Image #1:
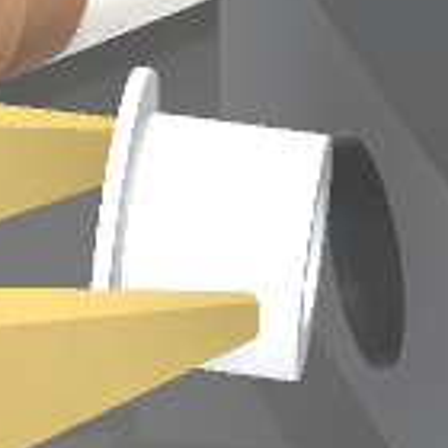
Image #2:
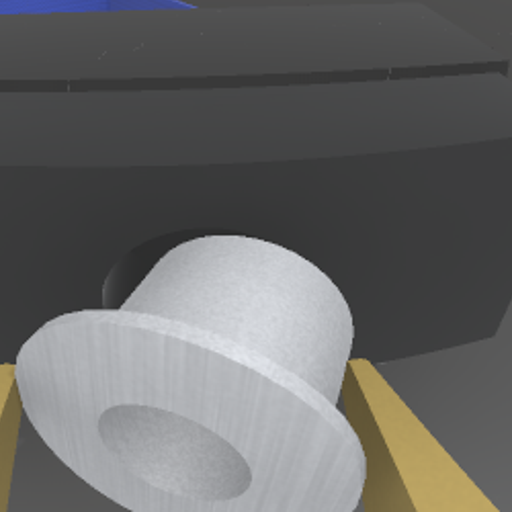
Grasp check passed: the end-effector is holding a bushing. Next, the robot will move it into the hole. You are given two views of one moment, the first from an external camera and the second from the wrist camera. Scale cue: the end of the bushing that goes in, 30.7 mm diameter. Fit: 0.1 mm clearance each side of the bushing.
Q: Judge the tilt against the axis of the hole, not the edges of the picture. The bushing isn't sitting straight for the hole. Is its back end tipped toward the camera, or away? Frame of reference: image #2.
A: Toward
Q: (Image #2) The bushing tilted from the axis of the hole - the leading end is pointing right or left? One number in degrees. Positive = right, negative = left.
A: 24
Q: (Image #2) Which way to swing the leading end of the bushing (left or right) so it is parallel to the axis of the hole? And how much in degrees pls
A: left, 24°
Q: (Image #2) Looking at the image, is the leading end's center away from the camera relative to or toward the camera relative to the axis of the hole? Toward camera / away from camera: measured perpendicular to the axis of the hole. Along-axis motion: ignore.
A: toward
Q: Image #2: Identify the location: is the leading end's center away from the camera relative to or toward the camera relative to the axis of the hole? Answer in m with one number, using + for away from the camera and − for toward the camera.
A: -0.0033
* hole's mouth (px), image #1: x=364, y=253
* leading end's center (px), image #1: x=313, y=258
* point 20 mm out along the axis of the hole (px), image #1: x=211, y=278
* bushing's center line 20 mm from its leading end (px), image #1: x=154, y=237
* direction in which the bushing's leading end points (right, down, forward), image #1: [0.98, 0.13, -0.12]
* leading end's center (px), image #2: x=245, y=323
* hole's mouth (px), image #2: x=201, y=302
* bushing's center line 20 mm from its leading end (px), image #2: x=189, y=427
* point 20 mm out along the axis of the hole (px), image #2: x=208, y=406
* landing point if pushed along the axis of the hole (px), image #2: x=238, y=283
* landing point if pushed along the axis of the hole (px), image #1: x=379, y=247
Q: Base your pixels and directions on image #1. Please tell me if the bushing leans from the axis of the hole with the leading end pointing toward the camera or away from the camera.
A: toward
